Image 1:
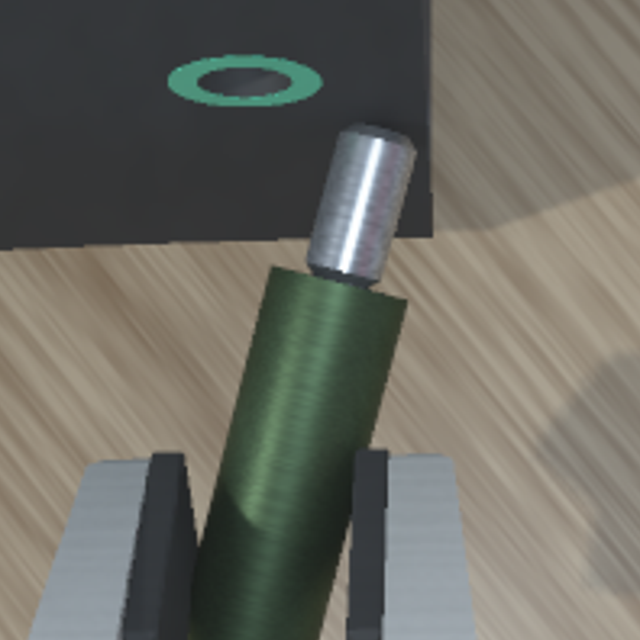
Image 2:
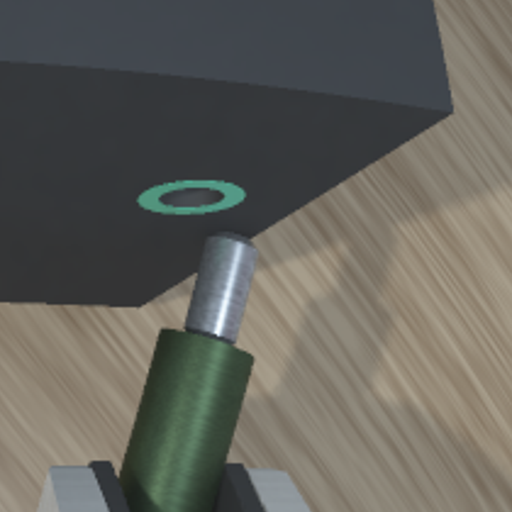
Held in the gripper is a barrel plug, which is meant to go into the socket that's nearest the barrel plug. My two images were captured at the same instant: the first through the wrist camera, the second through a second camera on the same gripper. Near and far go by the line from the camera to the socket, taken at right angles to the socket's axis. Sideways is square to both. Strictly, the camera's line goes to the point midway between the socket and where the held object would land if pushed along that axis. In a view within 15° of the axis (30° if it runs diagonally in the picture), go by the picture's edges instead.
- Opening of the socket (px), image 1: (244, 82)
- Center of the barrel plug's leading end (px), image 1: (381, 130)
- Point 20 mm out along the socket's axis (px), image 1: (241, 384)
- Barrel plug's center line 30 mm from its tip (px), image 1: (272, 543)
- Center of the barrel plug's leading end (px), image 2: (234, 237)
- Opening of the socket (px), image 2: (191, 197)
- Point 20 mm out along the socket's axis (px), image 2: (208, 415)
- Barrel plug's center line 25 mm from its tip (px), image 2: (168, 480)
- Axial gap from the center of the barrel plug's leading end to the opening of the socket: 0.8 mm
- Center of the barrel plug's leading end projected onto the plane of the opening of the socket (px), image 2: (234, 229)
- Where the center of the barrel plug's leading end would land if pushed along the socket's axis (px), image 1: (381, 119)
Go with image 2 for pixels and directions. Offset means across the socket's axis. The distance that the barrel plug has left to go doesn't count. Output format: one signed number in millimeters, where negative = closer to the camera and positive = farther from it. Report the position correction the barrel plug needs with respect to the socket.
-11.5
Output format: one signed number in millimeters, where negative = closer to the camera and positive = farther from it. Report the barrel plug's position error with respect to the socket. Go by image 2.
11.5
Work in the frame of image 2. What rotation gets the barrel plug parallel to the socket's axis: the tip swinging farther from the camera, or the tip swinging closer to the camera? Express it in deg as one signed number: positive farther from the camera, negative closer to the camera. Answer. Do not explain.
3.8
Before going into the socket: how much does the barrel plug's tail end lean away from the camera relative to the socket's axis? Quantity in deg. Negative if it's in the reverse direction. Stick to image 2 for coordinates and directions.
3.8
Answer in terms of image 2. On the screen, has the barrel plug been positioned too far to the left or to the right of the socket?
It has been positioned too far to the right.
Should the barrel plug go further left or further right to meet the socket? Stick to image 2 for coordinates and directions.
left
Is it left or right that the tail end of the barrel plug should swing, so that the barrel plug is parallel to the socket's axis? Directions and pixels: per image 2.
Right
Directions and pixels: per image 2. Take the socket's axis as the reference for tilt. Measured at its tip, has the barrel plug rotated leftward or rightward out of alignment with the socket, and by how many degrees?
Rightward, 19.3°
